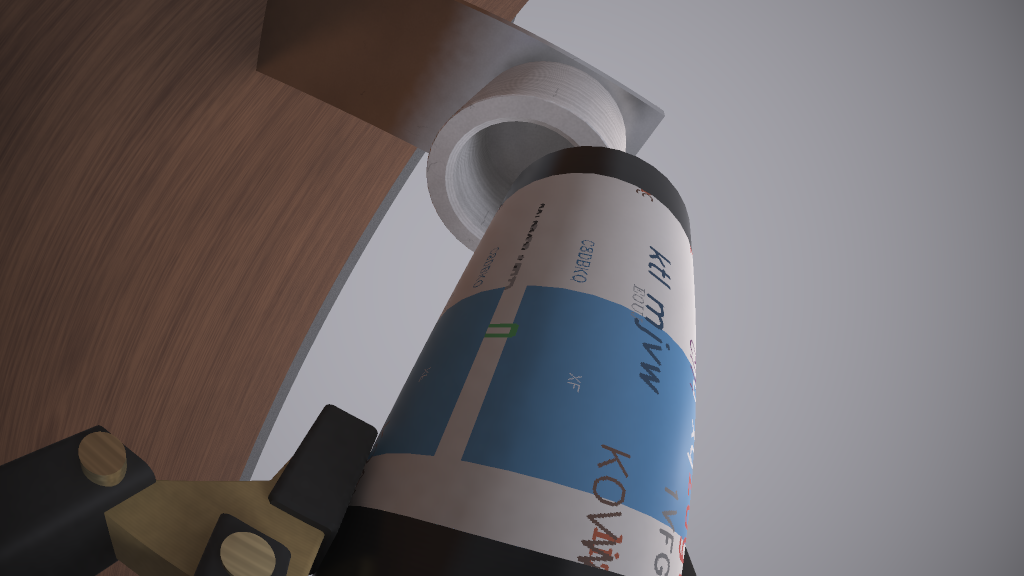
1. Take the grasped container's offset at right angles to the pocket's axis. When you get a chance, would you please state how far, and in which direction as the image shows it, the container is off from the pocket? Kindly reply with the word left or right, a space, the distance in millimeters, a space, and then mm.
right 22.3 mm
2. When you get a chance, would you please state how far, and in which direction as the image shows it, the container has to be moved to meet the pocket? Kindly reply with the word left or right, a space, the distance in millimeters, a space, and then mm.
left 22.3 mm
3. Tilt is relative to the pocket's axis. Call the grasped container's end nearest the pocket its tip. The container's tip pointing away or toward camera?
toward
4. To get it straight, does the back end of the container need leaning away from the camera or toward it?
Toward the camera
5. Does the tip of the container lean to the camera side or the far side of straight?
It leans to the camera side, by 2°.
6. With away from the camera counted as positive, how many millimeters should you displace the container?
15.9 mm
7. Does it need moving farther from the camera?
Yes.
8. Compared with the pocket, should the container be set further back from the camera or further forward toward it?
Further back
